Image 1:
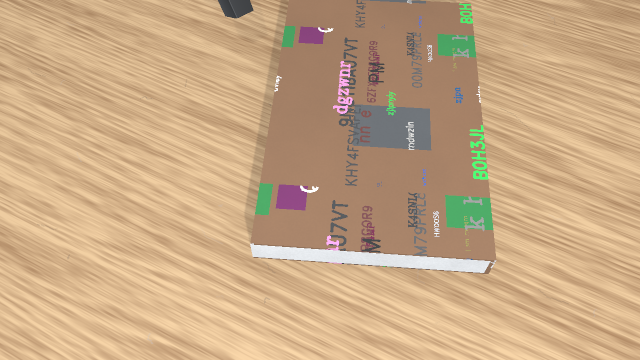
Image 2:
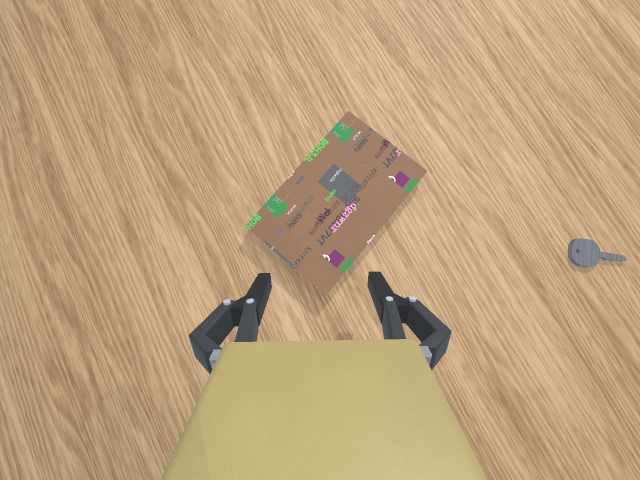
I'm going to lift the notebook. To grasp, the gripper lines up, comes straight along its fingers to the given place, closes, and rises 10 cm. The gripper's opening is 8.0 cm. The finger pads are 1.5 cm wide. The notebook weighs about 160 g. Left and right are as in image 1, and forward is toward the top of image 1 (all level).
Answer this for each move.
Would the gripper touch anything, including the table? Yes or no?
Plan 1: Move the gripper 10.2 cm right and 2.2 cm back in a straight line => No
